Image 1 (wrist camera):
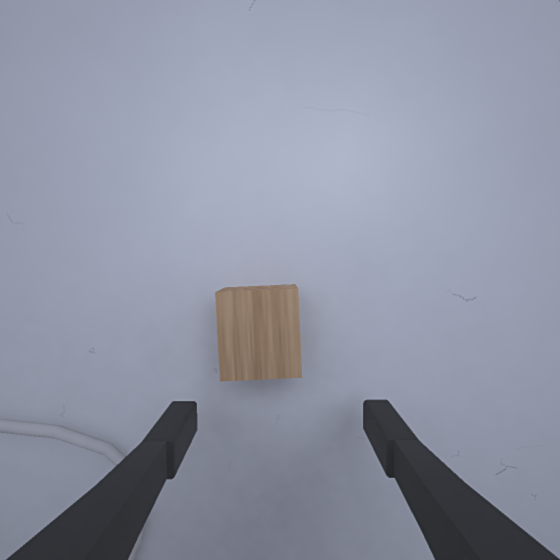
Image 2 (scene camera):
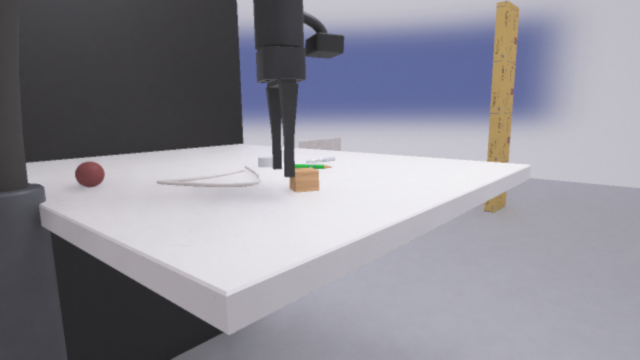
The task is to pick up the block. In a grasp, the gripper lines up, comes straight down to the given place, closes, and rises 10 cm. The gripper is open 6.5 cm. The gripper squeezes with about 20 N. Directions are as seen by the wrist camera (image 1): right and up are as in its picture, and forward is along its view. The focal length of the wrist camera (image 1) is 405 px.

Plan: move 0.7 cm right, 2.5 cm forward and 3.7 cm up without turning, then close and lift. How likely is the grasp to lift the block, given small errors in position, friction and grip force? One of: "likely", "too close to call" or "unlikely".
too close to call
